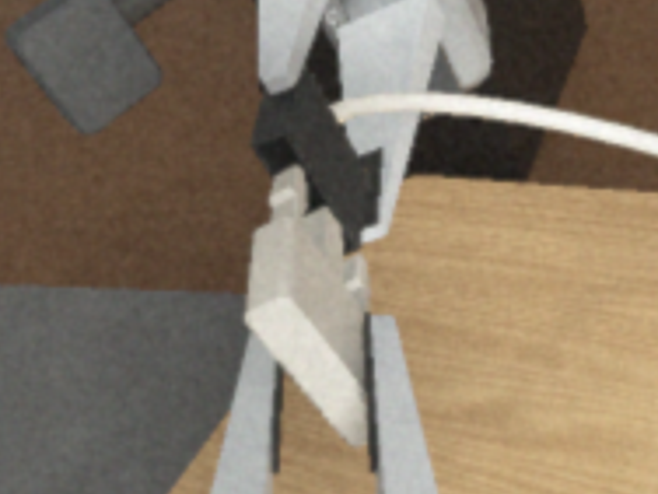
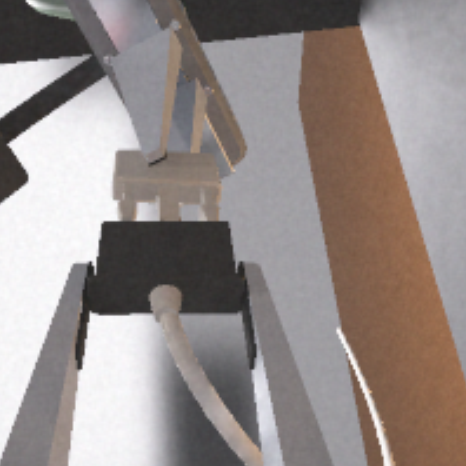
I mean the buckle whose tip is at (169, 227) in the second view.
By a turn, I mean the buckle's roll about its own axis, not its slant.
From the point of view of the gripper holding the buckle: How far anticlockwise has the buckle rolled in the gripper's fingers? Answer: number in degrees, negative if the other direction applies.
31
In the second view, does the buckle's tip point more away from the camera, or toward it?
toward
